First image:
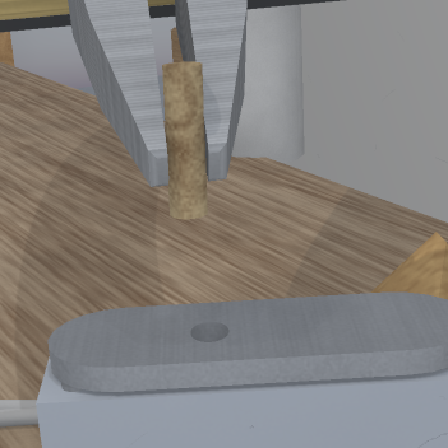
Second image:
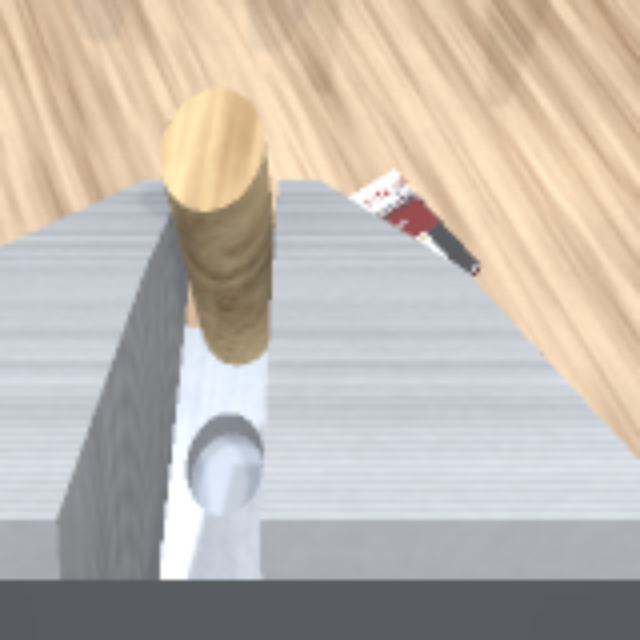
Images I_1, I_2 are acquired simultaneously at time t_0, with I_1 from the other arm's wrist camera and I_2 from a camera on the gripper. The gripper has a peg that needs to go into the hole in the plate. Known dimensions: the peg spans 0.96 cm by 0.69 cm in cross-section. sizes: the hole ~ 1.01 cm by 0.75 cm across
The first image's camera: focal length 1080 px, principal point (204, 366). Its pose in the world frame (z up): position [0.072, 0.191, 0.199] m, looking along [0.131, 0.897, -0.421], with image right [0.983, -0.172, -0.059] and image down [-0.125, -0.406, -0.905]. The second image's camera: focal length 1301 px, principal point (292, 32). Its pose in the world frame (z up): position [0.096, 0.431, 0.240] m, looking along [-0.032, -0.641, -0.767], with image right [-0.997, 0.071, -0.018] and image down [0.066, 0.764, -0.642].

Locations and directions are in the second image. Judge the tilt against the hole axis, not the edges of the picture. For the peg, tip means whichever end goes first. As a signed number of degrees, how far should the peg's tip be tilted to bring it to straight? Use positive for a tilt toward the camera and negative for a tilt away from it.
+4°
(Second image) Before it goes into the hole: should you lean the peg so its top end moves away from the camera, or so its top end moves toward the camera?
away
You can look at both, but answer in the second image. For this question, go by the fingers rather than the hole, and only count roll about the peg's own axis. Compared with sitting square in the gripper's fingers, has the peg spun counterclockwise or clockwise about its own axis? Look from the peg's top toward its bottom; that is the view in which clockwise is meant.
Clockwise
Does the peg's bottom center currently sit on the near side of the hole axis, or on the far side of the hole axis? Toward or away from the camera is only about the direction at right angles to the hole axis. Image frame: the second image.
Far side
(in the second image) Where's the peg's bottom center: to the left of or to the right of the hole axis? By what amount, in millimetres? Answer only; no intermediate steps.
Right, 3.1 mm
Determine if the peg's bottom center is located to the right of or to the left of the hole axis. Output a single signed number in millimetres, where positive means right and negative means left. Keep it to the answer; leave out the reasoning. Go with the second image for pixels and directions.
3.1
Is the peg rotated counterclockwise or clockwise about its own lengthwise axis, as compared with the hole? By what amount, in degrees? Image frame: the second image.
Clockwise, 2°
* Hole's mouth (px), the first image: (209, 331)
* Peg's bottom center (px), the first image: (188, 213)
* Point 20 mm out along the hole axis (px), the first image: (203, 233)
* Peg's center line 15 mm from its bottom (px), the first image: (185, 130)
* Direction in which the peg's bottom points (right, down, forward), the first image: [0.04, 0.93, 0.36]
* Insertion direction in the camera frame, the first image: [0.06, 0.91, 0.42]
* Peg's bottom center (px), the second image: (242, 310)
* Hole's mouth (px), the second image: (225, 462)
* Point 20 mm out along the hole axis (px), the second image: (211, 371)
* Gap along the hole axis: 25.0 mm
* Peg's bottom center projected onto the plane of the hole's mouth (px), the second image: (254, 432)
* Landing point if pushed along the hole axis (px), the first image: (197, 339)
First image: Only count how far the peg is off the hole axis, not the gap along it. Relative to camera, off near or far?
Near
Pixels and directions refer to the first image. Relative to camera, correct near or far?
Far
